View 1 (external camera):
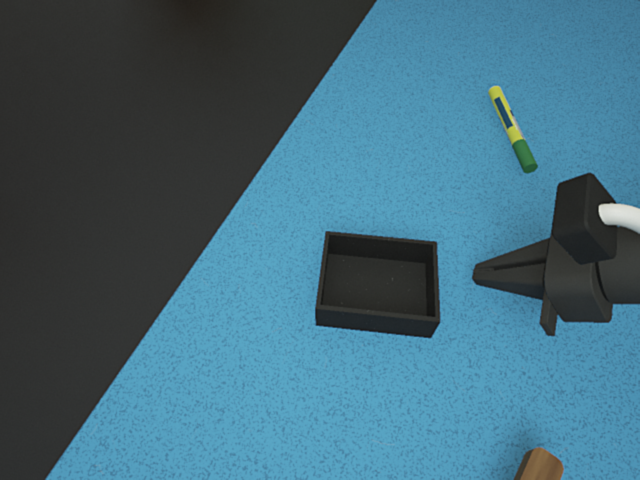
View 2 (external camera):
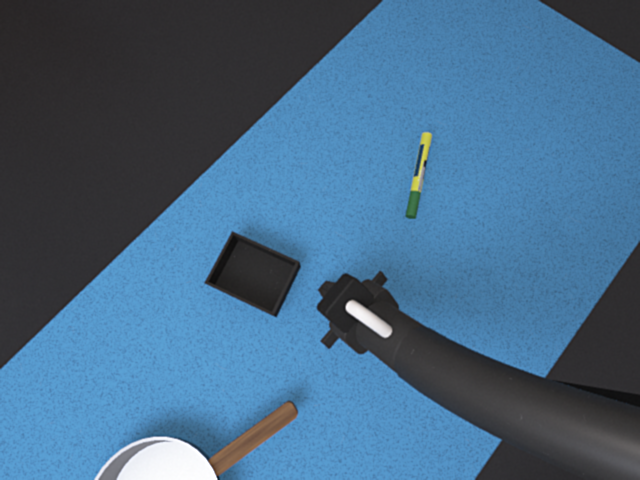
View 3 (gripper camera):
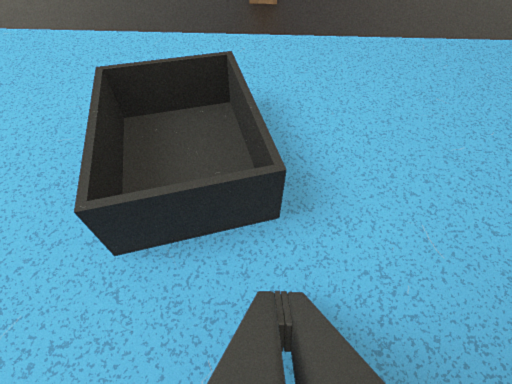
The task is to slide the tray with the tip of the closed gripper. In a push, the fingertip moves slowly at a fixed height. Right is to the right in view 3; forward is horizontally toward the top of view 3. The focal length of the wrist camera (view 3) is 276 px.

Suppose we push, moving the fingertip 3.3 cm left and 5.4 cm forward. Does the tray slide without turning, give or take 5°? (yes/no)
yes
